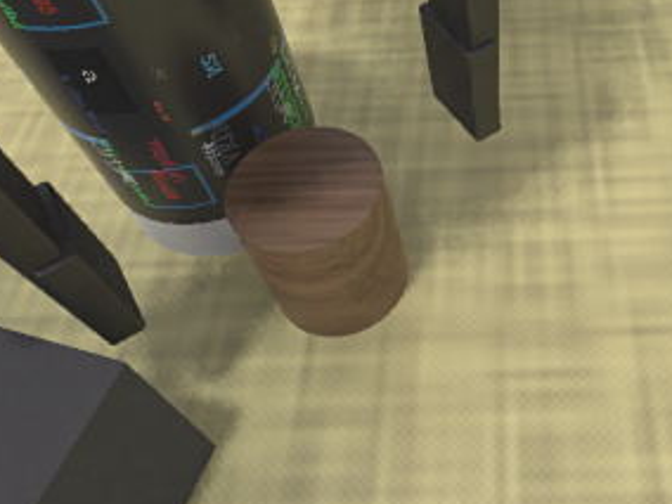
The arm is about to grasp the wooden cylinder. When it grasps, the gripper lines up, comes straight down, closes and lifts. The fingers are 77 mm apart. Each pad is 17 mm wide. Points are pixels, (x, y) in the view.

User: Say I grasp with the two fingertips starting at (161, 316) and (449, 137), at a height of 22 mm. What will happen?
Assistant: It's held firmly, and lifts cleanly.
